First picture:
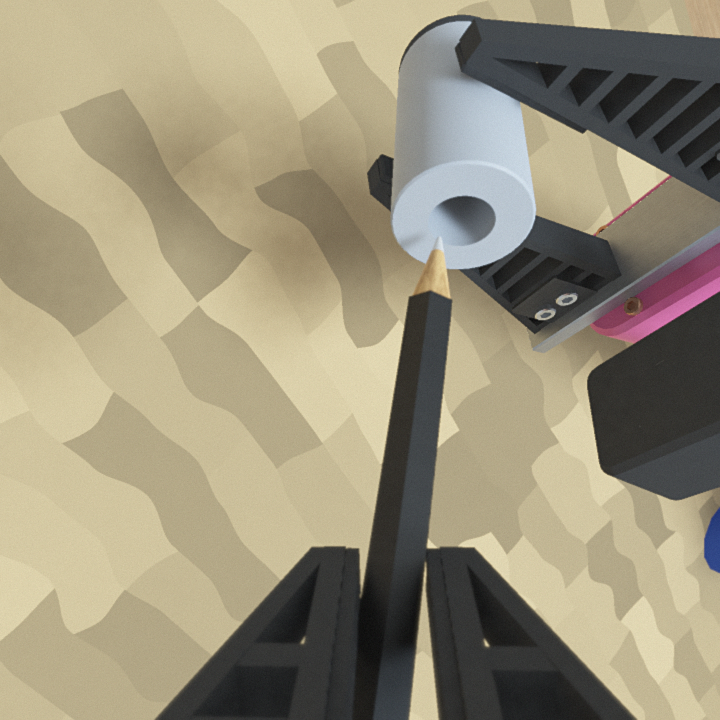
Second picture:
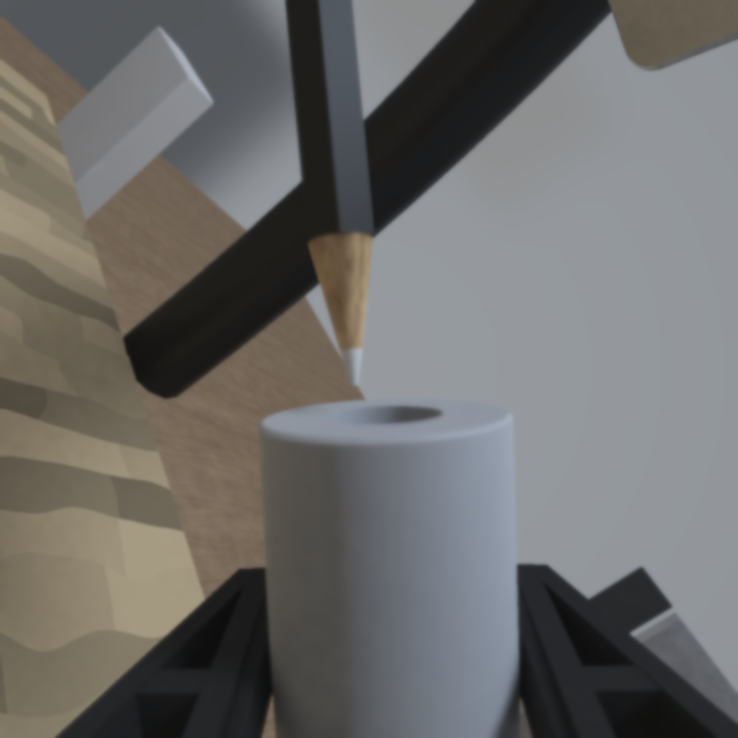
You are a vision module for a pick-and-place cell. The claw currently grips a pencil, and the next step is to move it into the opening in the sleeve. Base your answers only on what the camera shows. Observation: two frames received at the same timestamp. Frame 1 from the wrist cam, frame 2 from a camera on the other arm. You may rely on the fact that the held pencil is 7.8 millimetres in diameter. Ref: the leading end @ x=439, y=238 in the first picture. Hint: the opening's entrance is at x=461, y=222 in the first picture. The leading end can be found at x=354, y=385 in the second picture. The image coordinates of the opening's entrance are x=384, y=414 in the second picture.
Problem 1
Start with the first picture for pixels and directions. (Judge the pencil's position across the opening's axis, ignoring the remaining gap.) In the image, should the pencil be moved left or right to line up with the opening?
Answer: Right

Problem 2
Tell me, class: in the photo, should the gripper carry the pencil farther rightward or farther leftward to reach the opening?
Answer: It should carry it farther rightward.

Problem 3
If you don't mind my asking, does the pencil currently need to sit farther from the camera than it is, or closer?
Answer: closer

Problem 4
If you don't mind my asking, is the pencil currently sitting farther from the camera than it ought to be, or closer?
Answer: farther
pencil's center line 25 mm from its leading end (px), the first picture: x=423, y=358
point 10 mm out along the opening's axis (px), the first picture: x=463, y=265
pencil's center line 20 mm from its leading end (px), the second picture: x=336, y=194
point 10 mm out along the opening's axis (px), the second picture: x=380, y=312
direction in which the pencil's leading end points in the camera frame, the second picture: [0.09, 1.00, -0.02]
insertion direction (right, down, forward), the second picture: [0.04, 1.00, 0.07]
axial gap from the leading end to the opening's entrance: 2.7 mm
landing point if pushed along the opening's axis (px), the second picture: x=355, y=411
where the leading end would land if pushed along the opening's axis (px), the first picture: x=439, y=227
